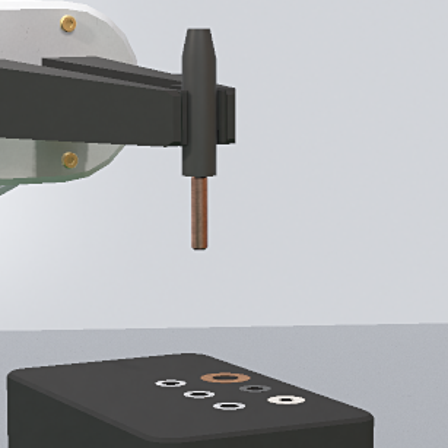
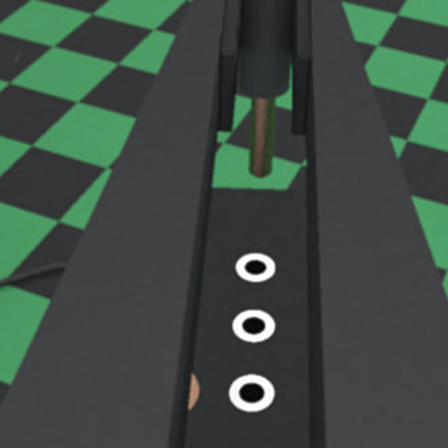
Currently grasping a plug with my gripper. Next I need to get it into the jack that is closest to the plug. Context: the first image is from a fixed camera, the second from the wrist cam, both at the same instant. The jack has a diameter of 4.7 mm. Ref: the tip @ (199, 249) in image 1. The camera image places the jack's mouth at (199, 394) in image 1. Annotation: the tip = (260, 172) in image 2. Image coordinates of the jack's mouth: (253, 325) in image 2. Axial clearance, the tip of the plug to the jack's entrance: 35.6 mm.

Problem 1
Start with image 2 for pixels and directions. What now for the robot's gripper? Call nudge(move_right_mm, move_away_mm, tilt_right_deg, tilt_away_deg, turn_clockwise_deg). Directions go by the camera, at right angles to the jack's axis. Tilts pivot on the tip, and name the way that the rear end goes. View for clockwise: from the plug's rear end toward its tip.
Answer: nudge(0.2, -0.2, 0, 0, 0)
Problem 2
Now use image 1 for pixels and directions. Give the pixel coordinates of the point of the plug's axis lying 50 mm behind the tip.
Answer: (198, 41)
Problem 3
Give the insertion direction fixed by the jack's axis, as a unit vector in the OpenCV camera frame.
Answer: [0.01, 0.99, 0.13]
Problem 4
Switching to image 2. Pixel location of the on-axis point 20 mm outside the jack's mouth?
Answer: (257, 243)
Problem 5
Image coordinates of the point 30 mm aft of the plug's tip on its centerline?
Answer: (267, 20)
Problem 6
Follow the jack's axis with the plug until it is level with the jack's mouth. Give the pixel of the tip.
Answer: (252, 324)
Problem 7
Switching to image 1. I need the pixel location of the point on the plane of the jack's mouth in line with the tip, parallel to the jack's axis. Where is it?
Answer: (200, 394)
